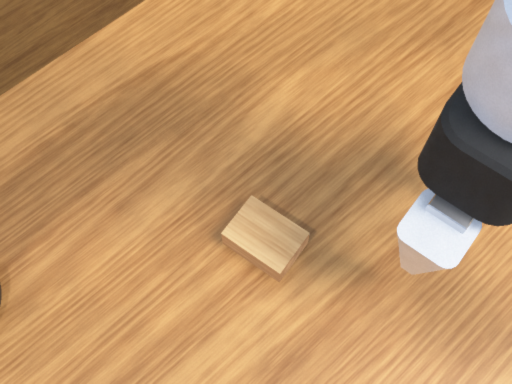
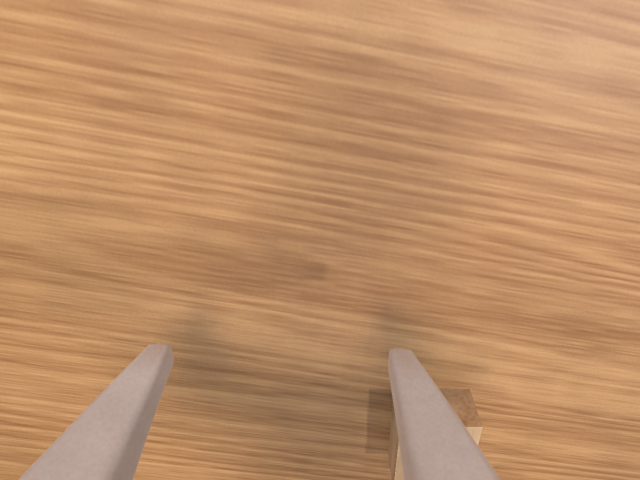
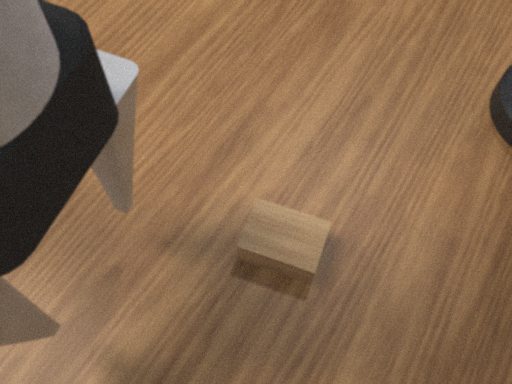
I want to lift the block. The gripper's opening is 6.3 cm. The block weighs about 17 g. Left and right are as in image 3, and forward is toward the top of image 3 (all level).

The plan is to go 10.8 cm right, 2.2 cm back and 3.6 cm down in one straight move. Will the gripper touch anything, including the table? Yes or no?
Yes
